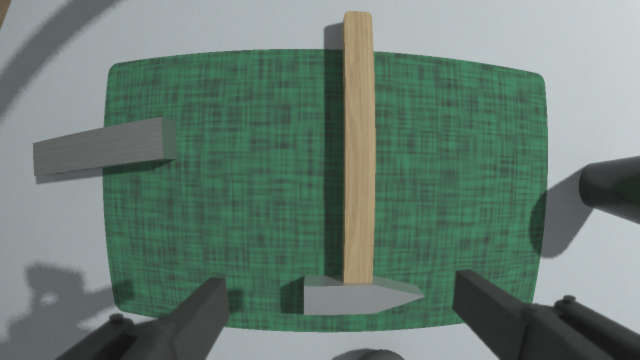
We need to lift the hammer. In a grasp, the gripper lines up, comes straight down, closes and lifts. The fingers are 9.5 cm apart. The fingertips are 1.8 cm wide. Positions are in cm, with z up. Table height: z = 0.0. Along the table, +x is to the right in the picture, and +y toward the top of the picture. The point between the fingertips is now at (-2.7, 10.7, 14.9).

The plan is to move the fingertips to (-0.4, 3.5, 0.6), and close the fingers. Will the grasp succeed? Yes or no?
No
